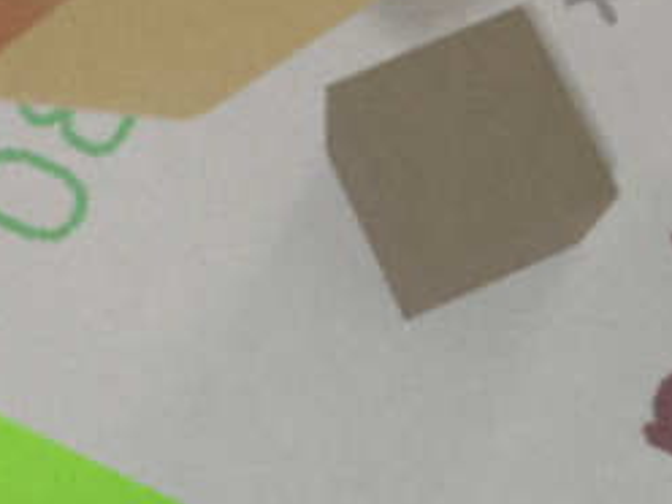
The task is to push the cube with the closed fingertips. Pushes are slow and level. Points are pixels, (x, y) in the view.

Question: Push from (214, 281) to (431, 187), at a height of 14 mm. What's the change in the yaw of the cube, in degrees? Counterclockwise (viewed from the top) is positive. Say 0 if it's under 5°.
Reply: 0
